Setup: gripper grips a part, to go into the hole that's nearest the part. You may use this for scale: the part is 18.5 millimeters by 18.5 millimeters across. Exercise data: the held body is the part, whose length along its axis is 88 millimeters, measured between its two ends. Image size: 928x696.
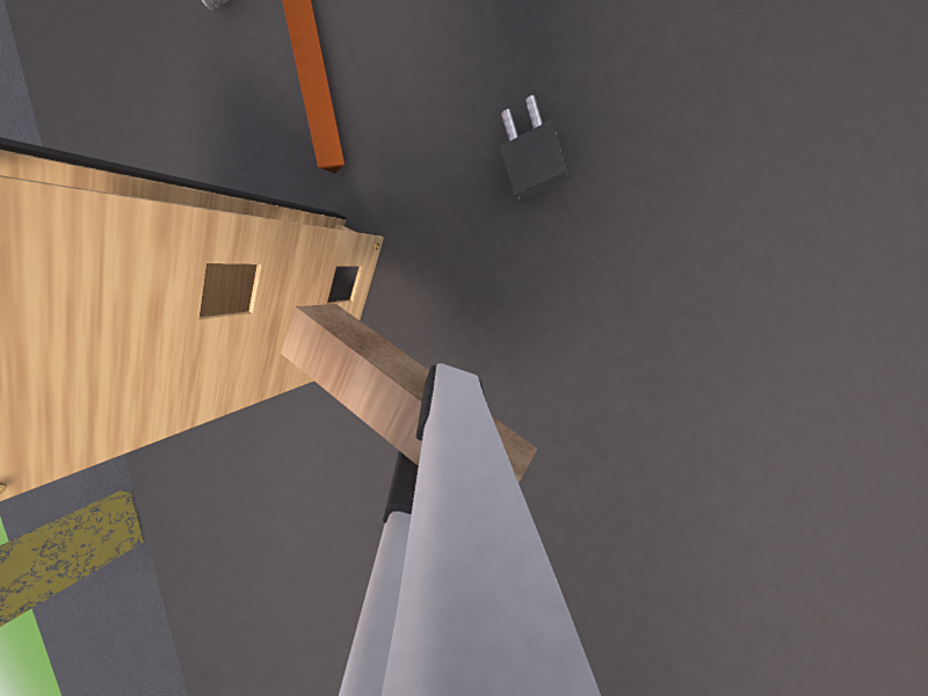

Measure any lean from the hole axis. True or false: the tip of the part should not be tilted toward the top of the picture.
True

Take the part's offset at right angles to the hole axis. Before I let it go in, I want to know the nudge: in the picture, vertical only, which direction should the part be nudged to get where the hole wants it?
Down

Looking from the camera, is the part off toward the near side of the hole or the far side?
Far side

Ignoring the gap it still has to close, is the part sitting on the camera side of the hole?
No

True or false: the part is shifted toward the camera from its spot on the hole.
False
